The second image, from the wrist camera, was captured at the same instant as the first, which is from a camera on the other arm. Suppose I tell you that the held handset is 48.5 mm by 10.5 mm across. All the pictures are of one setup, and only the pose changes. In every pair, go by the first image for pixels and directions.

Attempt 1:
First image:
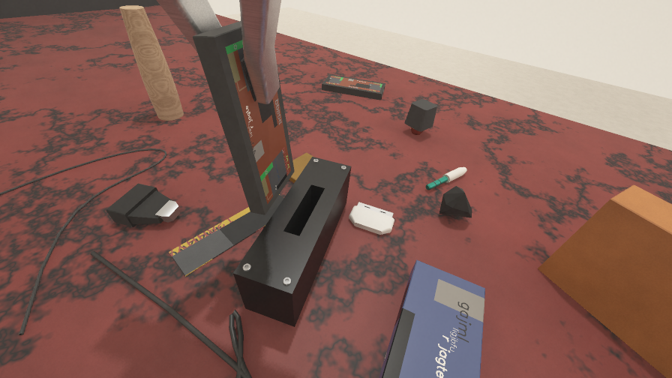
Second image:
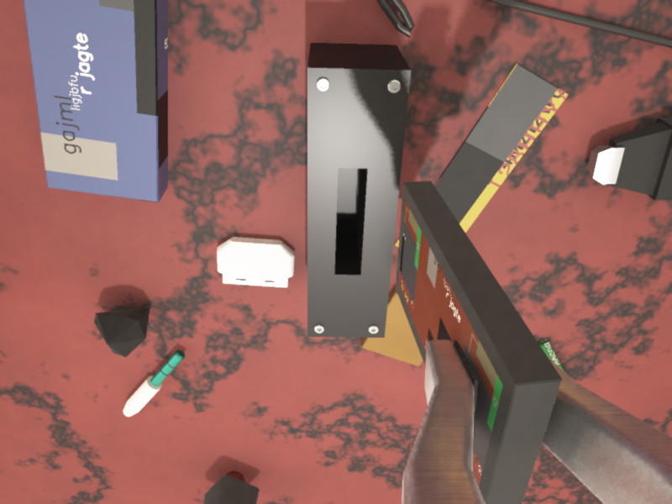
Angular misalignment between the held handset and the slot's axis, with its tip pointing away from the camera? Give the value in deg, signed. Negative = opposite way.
-3
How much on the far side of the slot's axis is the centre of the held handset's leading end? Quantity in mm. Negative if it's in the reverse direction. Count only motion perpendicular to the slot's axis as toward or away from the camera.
11.8
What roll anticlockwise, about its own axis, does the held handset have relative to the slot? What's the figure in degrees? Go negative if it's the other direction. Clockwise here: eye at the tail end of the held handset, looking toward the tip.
2
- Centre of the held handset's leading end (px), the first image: (274, 190)
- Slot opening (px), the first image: (305, 207)

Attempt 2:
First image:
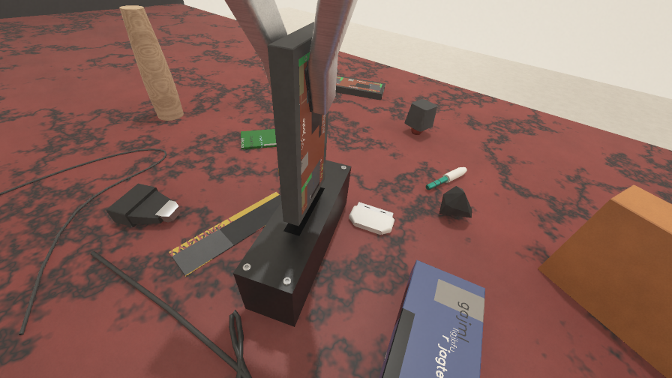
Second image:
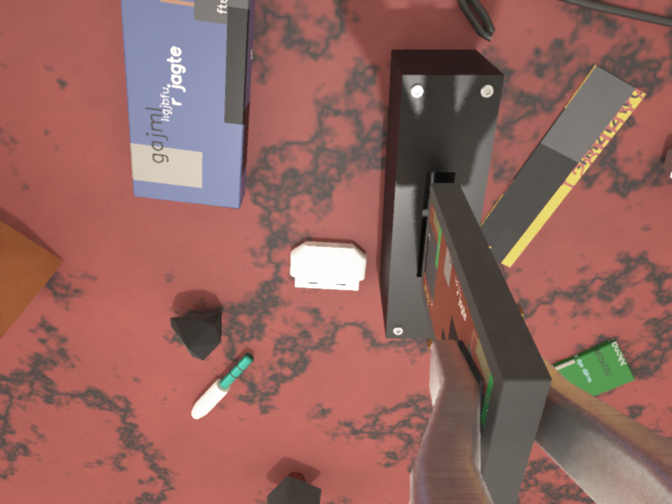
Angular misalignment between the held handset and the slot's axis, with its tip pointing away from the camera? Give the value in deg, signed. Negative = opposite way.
0
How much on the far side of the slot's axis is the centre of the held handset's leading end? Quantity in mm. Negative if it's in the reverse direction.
0.0
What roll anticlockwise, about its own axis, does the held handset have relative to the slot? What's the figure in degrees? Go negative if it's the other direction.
0
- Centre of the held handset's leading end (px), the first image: (305, 198)
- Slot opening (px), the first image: (305, 207)

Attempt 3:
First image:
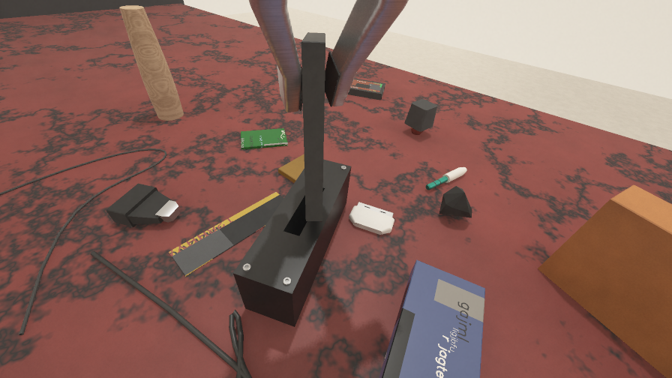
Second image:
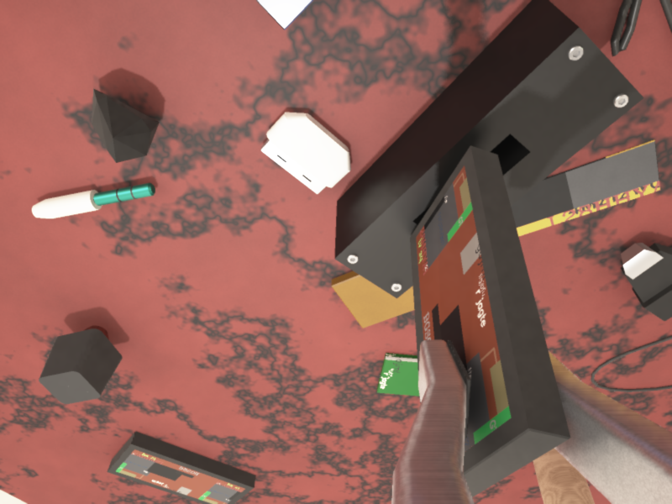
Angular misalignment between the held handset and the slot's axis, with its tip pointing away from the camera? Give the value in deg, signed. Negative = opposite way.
-8
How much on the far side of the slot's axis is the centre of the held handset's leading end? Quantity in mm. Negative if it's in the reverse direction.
4.1
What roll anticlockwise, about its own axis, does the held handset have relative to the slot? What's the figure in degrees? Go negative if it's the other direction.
19
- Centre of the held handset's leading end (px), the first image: (315, 199)
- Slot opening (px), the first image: (305, 207)

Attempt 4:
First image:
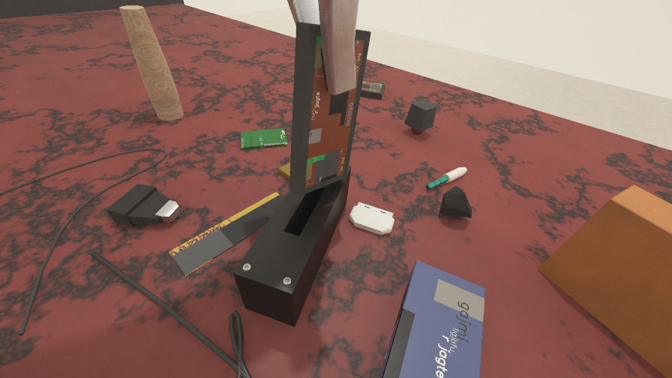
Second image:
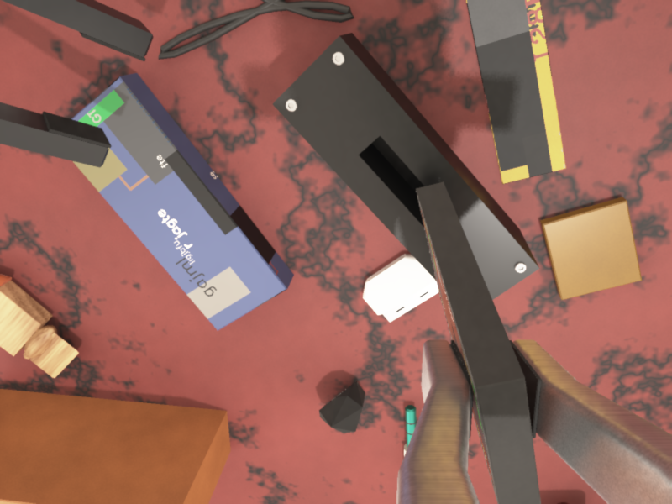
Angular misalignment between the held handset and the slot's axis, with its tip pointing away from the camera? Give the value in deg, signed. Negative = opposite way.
-10
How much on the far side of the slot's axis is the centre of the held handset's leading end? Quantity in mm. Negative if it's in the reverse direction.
19.2
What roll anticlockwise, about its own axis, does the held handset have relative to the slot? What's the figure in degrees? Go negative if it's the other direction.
-28
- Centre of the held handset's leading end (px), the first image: (319, 183)
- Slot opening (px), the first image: (305, 207)

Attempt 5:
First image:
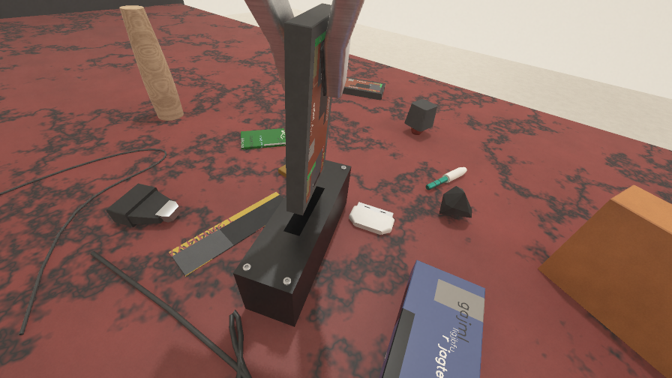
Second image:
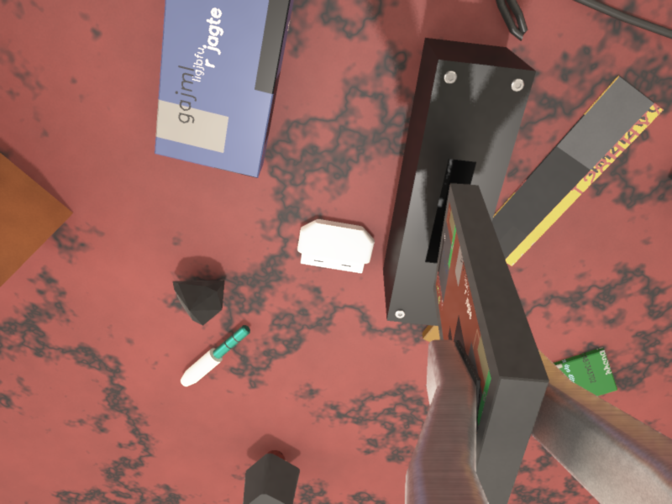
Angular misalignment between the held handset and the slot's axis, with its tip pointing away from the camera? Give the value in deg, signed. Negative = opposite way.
1
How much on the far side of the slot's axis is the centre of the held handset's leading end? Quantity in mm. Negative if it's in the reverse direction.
2.3
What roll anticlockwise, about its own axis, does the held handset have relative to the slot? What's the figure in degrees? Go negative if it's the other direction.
4
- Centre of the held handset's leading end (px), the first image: (307, 188)
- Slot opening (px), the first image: (305, 207)

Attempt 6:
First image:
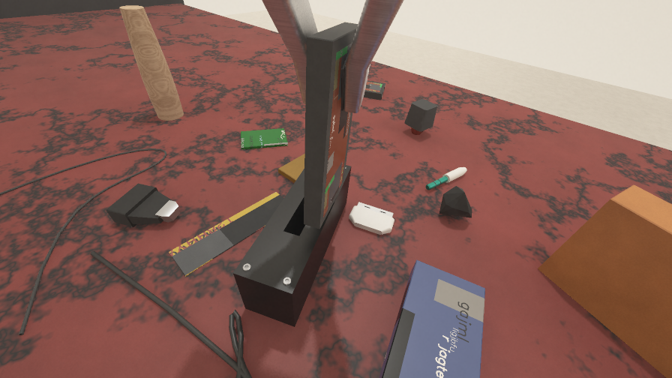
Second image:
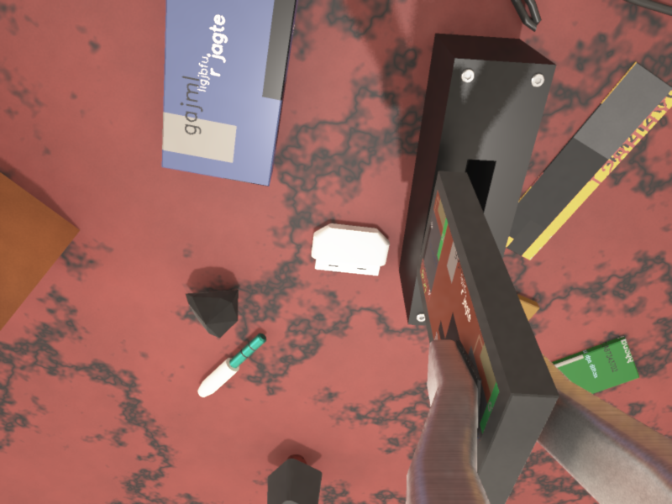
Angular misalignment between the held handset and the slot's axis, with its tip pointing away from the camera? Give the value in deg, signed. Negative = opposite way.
-3
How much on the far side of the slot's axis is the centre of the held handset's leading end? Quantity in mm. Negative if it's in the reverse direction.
-5.4
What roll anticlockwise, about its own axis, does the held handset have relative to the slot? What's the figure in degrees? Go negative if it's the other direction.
-1
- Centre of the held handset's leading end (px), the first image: (325, 202)
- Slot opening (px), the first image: (305, 207)
